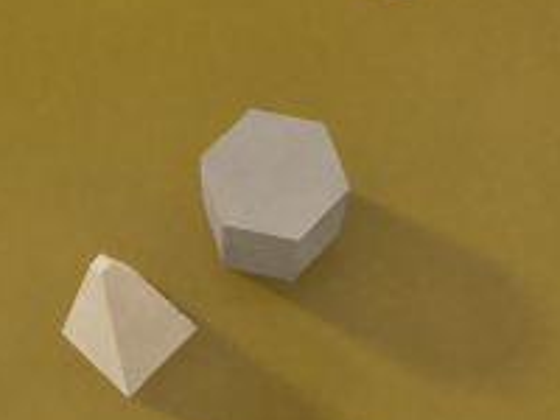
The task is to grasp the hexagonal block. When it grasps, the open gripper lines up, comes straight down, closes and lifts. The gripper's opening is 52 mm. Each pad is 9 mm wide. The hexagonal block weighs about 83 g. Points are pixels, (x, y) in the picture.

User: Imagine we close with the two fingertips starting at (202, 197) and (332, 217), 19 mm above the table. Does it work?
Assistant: No
